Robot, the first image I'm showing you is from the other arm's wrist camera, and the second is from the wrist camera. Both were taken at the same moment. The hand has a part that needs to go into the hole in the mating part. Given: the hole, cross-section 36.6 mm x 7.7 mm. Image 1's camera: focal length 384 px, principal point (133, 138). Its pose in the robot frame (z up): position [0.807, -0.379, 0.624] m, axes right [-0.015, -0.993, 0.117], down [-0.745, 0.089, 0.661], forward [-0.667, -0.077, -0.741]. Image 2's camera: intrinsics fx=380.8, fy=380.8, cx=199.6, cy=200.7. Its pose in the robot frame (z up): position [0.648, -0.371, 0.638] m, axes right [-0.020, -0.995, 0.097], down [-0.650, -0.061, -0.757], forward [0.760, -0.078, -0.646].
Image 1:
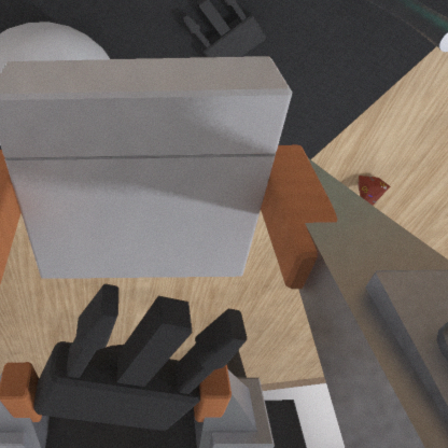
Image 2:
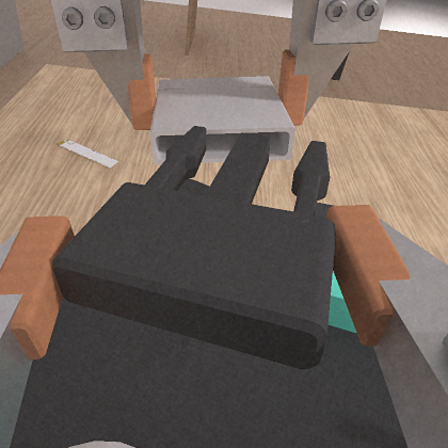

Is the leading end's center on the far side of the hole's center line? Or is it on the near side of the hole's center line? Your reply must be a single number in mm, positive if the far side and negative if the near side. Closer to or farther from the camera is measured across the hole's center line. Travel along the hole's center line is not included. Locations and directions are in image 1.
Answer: -5.5

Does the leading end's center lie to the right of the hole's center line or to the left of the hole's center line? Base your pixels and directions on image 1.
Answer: right

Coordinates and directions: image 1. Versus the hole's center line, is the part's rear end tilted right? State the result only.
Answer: no

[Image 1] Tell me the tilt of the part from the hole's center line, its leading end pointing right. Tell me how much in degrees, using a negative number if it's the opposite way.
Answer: 20.4

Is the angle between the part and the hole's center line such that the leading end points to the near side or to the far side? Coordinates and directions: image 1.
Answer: far side

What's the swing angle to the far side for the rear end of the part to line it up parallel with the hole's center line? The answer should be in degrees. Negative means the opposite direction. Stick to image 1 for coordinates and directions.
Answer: 3.1

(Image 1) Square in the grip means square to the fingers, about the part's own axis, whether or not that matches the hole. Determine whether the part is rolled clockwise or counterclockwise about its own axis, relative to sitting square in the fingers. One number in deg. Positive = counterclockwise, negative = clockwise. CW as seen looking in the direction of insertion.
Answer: -0.3
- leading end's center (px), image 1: (175, 312)
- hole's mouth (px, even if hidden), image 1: (140, 254)
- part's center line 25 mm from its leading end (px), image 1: (135, 363)
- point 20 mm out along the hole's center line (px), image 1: (141, 305)
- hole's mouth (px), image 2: (222, 146)
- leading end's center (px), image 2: (255, 146)
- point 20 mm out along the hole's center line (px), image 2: (228, 187)
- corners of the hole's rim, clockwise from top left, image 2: (154, 135), (290, 131), (287, 156), (157, 160)
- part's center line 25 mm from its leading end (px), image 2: (227, 204)
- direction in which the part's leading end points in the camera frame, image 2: [0.33, -0.56, 0.76]
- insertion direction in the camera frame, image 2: [-0.03, -0.60, 0.80]
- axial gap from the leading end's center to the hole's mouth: 11.5 mm
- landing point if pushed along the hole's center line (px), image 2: (249, 125)
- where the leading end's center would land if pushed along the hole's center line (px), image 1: (178, 281)
